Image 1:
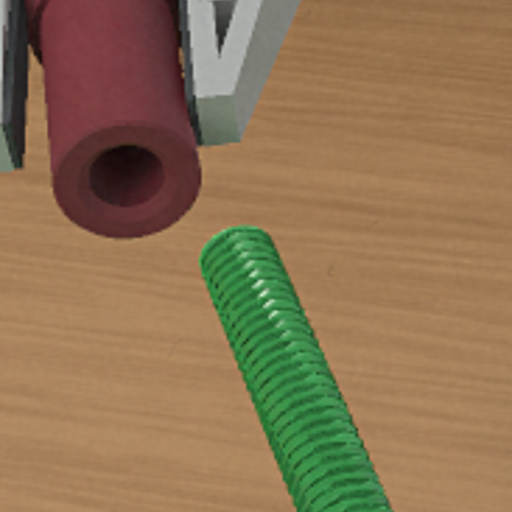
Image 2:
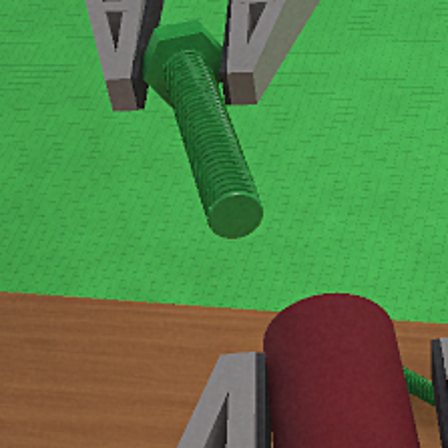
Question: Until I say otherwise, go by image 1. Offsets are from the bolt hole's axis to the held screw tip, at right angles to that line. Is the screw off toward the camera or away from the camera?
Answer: toward the camera
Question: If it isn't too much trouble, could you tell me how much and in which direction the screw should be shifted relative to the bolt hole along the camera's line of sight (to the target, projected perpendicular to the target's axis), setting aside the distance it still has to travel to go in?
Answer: 5 mm away from the camera
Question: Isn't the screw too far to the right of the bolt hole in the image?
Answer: Yes
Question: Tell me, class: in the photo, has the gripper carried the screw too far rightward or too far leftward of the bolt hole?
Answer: It has carried it too far rightward.
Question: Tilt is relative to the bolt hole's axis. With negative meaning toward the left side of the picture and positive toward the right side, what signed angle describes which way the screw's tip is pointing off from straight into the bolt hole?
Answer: -9°
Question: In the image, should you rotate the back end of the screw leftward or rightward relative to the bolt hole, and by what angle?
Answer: Leftward, 9°
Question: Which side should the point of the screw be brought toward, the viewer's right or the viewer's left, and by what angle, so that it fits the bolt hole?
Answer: The viewer's right, 9°
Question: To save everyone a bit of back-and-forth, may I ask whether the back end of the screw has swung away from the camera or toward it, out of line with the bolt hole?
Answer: Away
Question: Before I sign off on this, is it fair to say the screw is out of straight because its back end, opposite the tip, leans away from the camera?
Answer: Yes
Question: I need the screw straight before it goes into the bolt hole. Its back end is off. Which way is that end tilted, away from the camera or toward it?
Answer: Away from the camera.
